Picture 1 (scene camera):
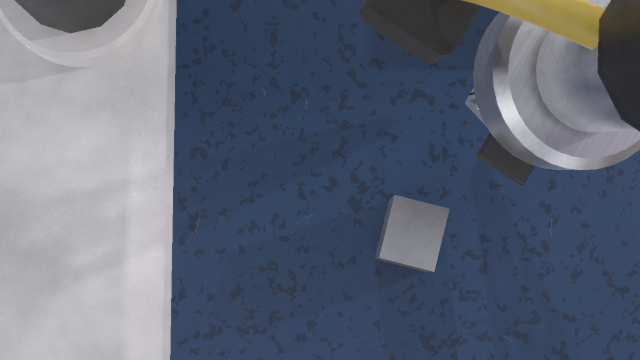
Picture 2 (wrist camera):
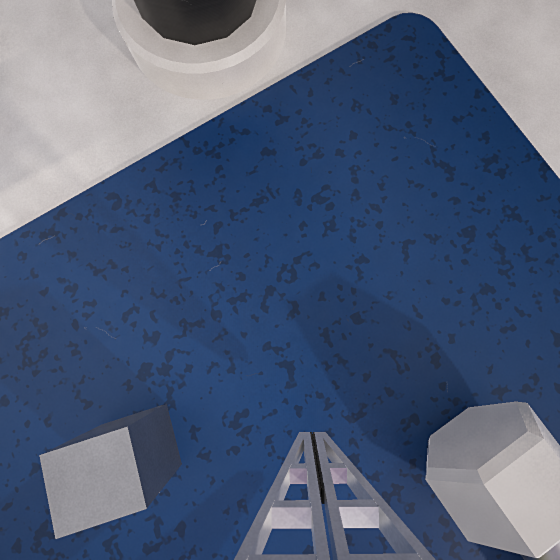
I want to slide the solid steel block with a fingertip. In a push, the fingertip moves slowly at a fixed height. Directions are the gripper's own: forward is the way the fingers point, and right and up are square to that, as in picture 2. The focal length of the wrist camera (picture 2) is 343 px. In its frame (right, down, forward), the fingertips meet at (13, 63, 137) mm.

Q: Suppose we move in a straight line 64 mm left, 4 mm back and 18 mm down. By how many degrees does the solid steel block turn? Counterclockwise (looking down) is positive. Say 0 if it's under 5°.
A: -28
